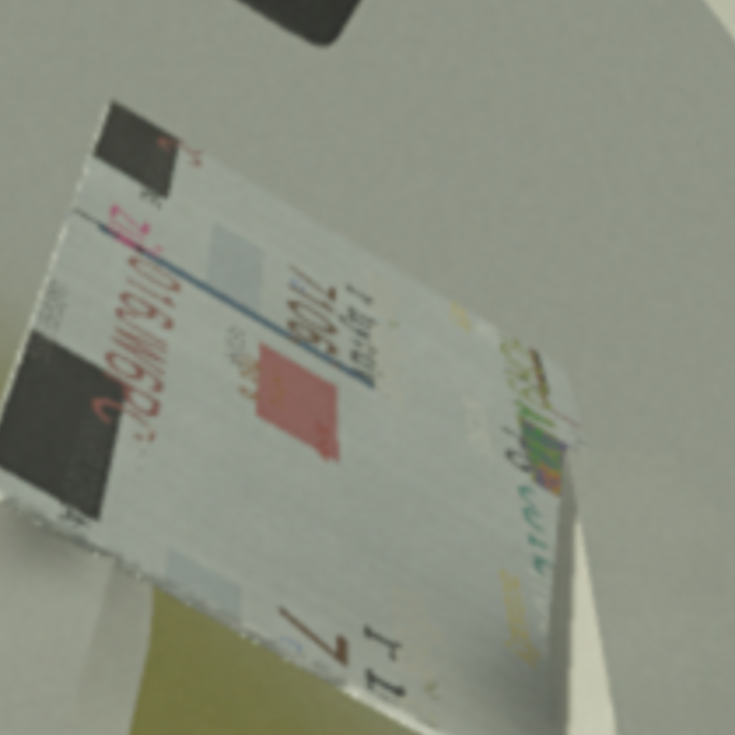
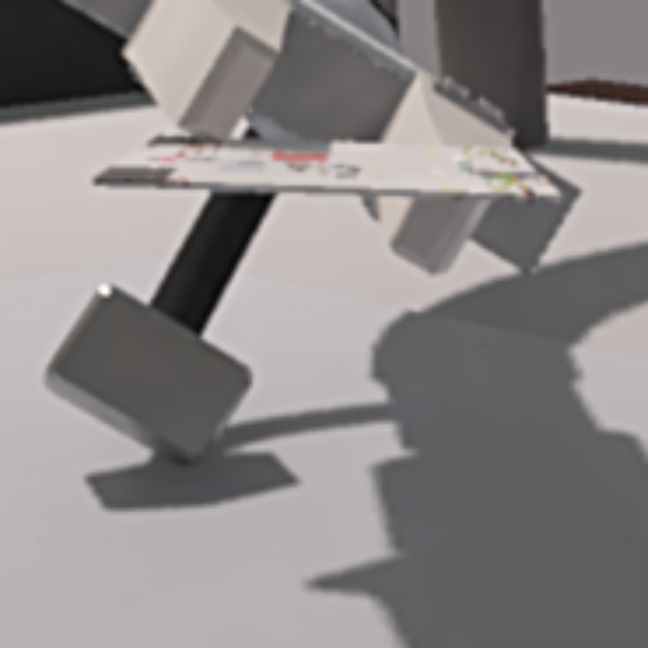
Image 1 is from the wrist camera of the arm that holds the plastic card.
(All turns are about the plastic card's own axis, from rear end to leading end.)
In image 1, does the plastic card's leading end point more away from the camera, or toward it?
away
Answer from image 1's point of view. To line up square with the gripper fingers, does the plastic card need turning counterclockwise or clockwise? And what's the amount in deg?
30° counterclockwise
